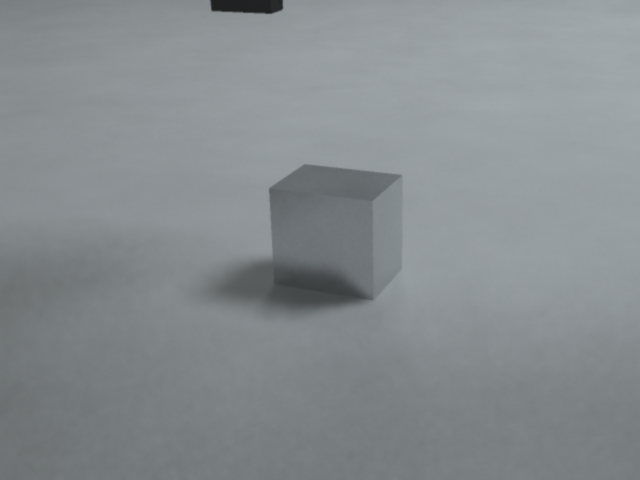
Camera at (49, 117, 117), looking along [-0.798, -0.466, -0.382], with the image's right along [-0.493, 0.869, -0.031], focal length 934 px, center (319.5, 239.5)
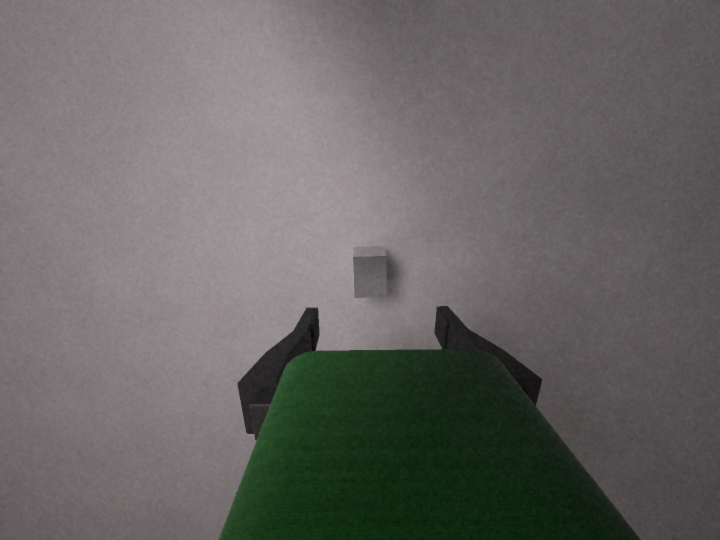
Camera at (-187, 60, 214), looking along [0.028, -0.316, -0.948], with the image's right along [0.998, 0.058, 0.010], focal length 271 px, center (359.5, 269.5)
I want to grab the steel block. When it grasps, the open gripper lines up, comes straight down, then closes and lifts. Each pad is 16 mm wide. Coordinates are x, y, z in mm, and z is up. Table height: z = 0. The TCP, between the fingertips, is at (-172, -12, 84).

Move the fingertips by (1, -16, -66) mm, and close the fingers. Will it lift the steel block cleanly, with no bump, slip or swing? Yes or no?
Yes

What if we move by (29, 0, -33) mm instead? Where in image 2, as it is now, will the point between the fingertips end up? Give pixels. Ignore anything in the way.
(417, 297)

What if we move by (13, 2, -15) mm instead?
(397, 306)

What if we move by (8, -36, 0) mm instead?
(385, 375)

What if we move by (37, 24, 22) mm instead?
(468, 300)

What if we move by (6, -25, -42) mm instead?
(379, 322)

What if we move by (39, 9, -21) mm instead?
(439, 293)

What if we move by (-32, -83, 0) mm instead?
(316, 434)

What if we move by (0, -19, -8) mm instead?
(373, 342)
